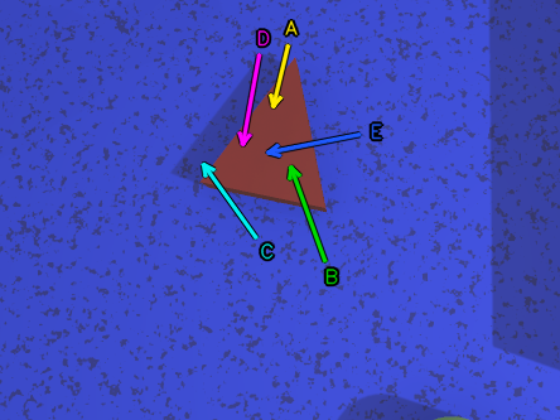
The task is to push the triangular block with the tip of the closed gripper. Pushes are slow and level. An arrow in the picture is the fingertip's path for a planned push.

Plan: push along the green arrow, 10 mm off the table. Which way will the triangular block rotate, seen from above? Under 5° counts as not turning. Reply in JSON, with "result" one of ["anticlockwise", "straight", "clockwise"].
{"result": "anticlockwise"}
